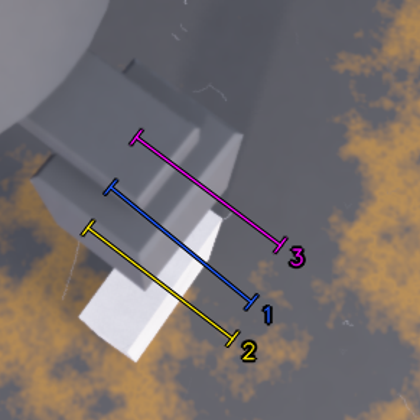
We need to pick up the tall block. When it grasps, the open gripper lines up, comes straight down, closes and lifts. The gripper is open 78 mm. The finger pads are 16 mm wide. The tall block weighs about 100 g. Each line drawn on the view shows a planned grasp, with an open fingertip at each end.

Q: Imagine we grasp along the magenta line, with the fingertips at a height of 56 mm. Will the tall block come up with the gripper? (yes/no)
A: no
